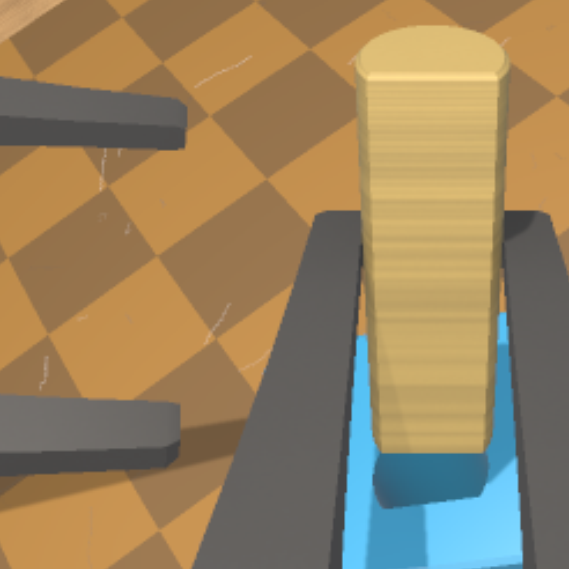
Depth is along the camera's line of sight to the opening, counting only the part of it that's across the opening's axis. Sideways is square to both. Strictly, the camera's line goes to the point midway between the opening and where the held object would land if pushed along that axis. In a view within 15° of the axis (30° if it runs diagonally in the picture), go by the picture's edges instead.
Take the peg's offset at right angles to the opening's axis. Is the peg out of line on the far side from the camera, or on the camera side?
On the far side from the camera, 1.6 mm.
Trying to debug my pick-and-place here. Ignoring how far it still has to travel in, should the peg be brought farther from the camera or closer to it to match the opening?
Closer
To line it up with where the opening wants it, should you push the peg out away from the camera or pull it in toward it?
Pull in
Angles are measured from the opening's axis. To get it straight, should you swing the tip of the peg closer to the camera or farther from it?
farther
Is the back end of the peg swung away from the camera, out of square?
Yes
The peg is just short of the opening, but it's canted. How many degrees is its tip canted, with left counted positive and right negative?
+18°
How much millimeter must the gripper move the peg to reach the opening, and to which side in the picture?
3.2 mm to the left
